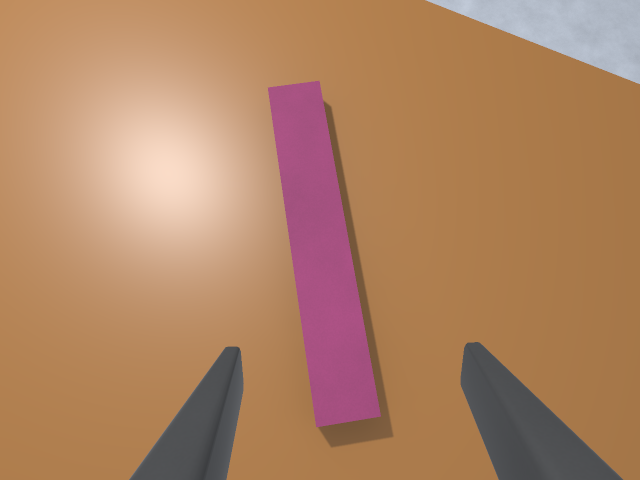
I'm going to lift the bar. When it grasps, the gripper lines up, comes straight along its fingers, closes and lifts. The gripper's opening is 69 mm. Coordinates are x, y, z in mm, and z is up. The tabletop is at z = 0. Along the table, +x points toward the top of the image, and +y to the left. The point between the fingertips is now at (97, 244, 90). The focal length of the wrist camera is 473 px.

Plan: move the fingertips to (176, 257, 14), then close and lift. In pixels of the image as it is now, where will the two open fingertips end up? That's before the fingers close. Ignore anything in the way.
(247, 216) and (380, 214)

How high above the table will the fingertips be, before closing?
14 mm

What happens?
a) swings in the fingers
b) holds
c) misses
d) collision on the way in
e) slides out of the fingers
b
